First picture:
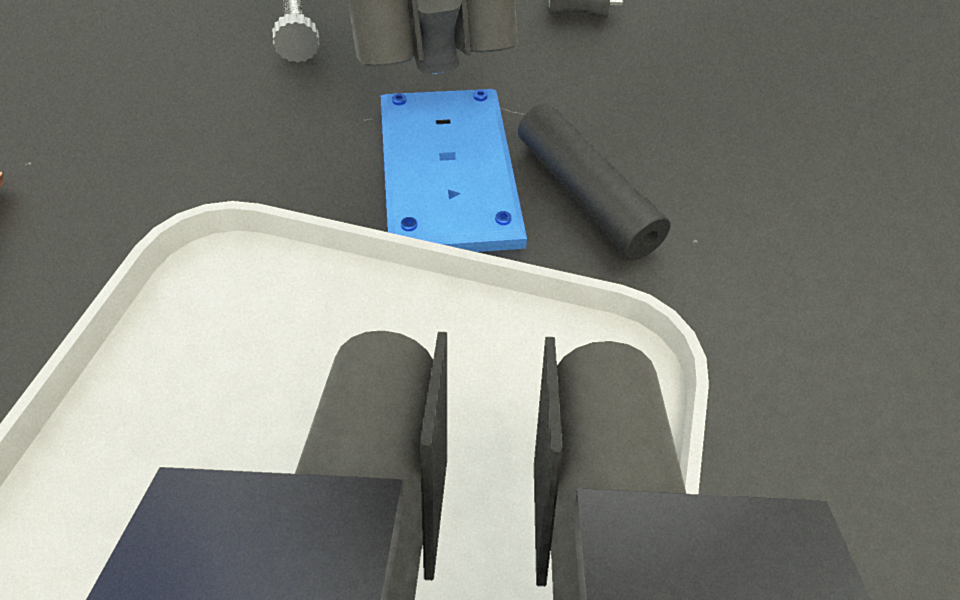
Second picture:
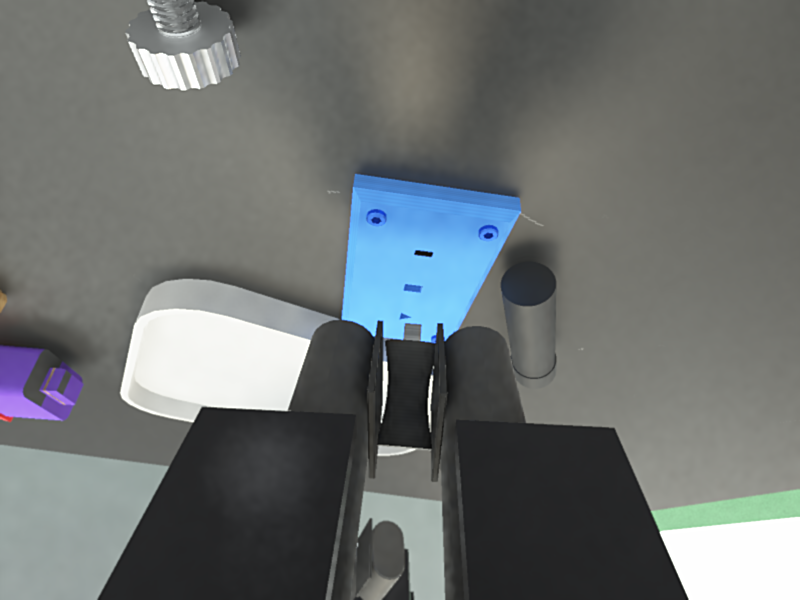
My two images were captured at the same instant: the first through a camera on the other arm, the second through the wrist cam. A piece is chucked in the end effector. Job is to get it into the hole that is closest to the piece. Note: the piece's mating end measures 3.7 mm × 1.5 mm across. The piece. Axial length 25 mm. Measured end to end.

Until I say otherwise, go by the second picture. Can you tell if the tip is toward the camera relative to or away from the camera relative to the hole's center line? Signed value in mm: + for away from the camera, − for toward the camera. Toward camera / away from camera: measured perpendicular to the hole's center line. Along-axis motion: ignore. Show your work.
The second picture: tip at (413, 324), hole at (423, 253)
The first picture: tip at (436, 71), hole at (443, 121)
Let g be the gap along the axis, d the offset away from the second picture's camera, and s the offset to the right in the second picture
s ≈ -1.8 mm
In the second picture it looks 15.2 mm out along the axis: 0.79 g + 0.61 d + 0.01 s = 15.2
In the first picture it looks 13.3 mm out along the axis: 0.78 g - 0.61 d + 0.15 s = 13.3
Solving: g = 18.3 mm, d = 1.2 mm
=> 1.2
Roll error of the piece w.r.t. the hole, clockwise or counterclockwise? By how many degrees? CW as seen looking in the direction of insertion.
8 degrees counterclockwise
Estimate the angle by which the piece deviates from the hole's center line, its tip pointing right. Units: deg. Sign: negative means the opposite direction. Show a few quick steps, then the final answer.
Tip at (413, 324)
20 mm back along its center line: (405, 419)
If it were straight, that would be at (409, 415)
The difference has a component of 3.8 px left
At about 5.09 px/mm, that's 3.8 / 5.09 = 0.7 mm
Its back end leans asin(0.7 / 20) = 2° that way, so its tip points right
=> 2
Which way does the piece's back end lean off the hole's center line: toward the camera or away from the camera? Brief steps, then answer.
If it were straight, the piece would be seen about 61° from end-on
It's seen about 74° from end-on
Its back end leans 74 - 61 = 13° away from the camera, so its tip points toward the camera
=> away
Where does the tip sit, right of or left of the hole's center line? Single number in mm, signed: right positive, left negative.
-1.8
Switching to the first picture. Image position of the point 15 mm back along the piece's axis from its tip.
(436, 29)
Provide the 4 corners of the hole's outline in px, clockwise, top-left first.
(435, 119), (450, 119), (450, 123), (436, 124)
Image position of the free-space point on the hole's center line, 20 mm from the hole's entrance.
(442, 62)
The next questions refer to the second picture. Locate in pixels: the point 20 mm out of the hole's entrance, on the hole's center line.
(421, 329)
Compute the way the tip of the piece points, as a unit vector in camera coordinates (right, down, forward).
[0.08, -0.94, 0.32]
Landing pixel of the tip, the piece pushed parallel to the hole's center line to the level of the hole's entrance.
(415, 256)
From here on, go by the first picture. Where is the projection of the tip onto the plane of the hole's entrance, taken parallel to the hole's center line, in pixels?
(438, 125)
